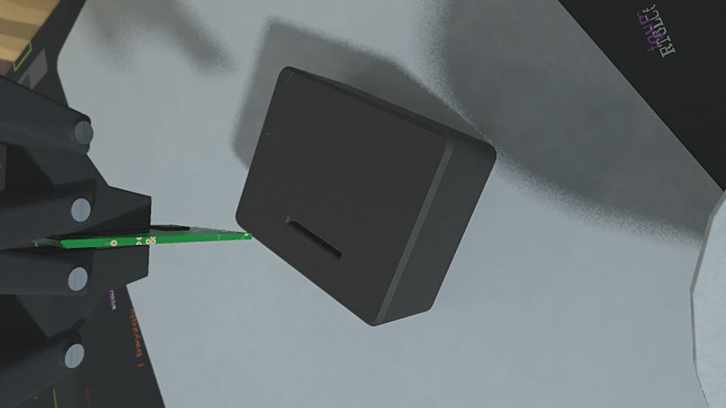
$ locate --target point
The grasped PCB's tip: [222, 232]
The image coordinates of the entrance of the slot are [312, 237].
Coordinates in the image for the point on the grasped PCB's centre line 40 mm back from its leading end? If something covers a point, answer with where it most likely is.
[71, 237]
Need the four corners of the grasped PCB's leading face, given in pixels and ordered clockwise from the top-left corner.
[194, 226], [252, 233], [252, 239], [194, 231]
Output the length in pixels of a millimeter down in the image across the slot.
3.0
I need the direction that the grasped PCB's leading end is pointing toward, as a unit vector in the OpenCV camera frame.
[0.61, 0.02, 0.79]
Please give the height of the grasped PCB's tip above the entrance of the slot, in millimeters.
34.9 mm
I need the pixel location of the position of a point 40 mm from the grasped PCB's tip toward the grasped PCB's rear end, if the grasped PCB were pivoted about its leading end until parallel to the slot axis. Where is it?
[71, 237]
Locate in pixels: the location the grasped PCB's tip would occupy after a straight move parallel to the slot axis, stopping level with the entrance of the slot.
[307, 229]
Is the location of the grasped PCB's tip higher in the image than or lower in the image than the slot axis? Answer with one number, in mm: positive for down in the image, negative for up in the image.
-2.6
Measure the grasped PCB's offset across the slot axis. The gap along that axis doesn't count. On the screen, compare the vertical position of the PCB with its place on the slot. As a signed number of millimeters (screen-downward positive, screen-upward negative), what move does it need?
+2.6 mm
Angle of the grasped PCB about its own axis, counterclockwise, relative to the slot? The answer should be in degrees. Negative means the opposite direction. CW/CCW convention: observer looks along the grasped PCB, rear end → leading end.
22.4
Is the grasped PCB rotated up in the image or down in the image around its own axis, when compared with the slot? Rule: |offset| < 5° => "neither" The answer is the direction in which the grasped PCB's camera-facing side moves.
up
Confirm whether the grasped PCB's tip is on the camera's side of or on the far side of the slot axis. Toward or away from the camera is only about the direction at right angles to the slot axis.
far side
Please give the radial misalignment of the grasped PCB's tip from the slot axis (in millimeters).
3.3 mm
